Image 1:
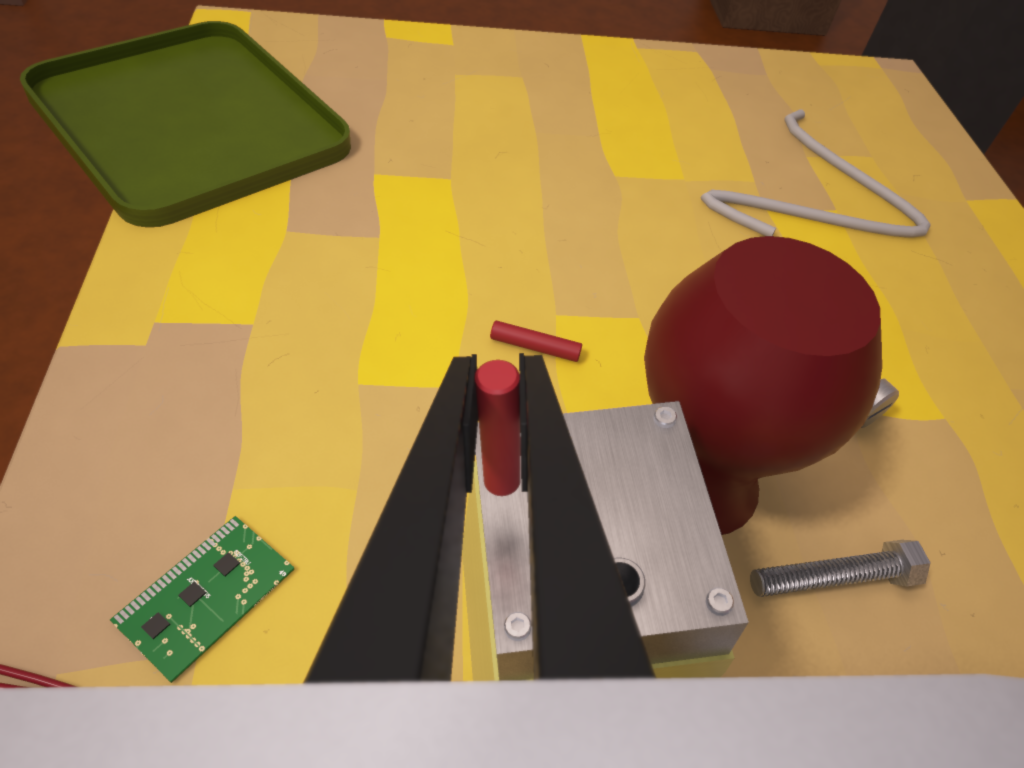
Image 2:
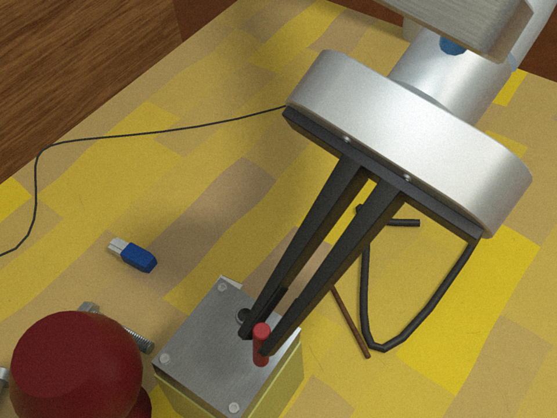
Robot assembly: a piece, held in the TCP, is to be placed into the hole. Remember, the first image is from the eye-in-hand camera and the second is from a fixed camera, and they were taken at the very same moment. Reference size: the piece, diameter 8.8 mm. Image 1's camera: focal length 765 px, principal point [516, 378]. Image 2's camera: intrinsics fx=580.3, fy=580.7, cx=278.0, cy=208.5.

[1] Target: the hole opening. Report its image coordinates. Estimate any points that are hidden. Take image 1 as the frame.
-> [621, 579]
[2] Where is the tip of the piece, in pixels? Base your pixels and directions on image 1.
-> [502, 481]
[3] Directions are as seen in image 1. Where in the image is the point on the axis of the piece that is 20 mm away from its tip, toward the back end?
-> [500, 434]
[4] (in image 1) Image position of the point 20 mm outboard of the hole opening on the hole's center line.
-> [630, 541]
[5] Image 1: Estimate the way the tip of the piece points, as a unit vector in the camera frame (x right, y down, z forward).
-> [0.01, 0.62, 0.79]
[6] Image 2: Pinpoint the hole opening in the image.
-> [245, 315]
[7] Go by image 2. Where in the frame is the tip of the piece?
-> [260, 359]
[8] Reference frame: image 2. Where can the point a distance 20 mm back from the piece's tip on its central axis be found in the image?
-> [261, 346]
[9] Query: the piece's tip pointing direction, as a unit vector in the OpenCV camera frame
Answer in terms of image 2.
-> [-0.04, 0.56, 0.83]
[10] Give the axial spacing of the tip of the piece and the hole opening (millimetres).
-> 15.3
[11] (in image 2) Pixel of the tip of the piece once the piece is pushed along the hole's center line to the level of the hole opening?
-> [260, 369]
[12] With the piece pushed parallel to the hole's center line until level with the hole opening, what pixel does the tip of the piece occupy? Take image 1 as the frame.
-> [503, 512]
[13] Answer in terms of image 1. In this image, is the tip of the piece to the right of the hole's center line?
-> No
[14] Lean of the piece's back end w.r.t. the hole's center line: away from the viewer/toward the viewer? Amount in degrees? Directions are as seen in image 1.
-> 0°
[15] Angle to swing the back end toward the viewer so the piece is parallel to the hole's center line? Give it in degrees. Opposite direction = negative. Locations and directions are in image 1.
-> 0
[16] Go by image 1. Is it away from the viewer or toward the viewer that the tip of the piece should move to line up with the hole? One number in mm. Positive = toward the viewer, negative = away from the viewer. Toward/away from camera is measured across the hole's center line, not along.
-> 15.0
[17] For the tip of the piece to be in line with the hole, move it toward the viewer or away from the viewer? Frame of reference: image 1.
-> Toward
